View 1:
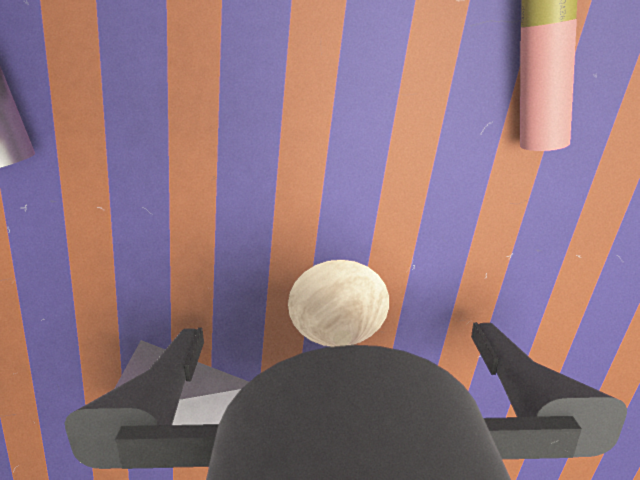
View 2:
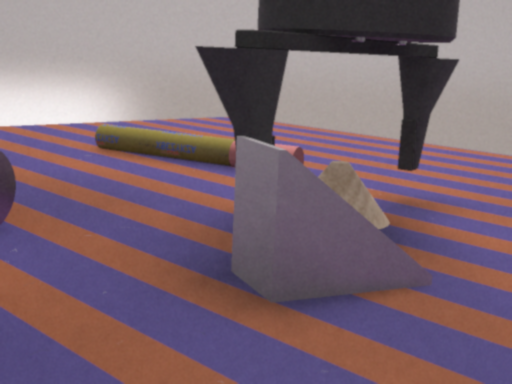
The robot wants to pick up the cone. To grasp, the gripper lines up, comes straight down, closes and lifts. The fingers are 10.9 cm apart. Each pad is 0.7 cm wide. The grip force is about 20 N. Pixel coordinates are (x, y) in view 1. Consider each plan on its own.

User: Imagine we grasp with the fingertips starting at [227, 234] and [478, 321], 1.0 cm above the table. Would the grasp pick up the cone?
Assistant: No

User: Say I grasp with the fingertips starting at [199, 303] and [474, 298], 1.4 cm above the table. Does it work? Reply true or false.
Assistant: false
